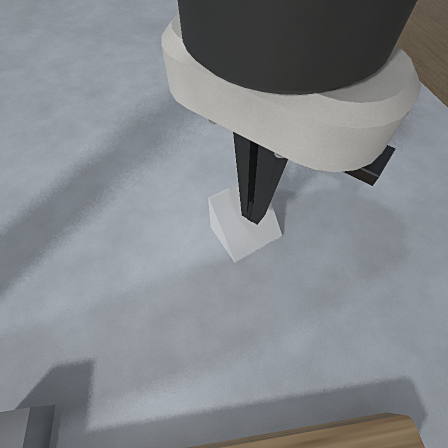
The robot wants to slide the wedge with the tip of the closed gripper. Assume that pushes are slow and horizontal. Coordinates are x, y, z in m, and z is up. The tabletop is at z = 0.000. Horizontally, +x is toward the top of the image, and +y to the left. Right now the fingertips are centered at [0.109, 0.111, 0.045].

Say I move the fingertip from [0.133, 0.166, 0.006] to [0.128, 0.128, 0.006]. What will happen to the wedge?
It slides, and turns counterclockwise by about 20° (seen from above).
